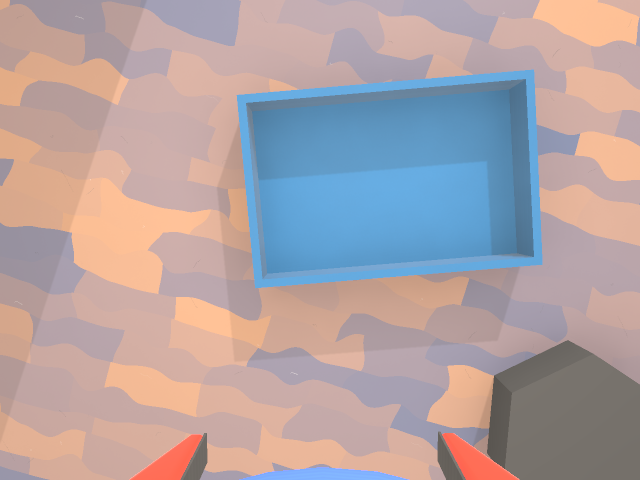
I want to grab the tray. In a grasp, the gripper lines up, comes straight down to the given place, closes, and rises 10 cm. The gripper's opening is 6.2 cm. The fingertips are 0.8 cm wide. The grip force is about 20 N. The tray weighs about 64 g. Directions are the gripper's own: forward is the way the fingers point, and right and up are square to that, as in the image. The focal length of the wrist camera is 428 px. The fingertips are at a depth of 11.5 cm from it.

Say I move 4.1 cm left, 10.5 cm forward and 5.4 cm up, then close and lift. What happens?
It's held firmly, and lifts cleanly.

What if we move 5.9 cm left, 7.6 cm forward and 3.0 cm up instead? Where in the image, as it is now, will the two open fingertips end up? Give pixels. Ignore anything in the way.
(117, 286) and (257, 285)

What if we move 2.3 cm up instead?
(205, 365) and (438, 363)

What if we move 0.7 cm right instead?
(233, 447) and (464, 445)

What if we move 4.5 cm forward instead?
(238, 380) and (404, 379)
